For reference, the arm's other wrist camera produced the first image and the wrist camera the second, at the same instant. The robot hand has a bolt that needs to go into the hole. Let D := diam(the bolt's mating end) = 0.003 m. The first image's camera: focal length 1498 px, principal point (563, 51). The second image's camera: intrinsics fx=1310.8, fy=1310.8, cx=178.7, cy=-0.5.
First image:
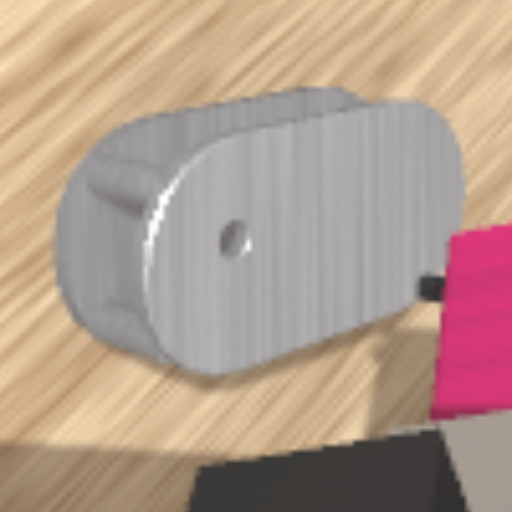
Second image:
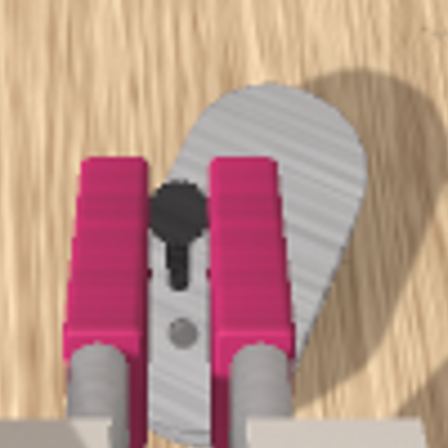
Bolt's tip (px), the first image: (423, 287)
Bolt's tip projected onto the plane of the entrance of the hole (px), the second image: (184, 329)
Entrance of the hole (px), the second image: (183, 332)
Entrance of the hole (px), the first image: (234, 240)
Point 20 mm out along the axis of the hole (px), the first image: (357, 272)
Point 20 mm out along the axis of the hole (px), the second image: (179, 301)
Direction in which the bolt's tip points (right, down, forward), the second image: [0.00, 0.53, 0.85]
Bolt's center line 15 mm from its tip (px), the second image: (178, 236)
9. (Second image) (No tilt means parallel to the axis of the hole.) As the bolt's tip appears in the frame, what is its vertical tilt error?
Tip tilted down
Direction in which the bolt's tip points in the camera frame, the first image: [-0.87, -0.07, 0.49]
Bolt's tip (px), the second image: (178, 281)
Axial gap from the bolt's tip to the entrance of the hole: 29.1 mm
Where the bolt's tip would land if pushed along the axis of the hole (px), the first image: (237, 239)
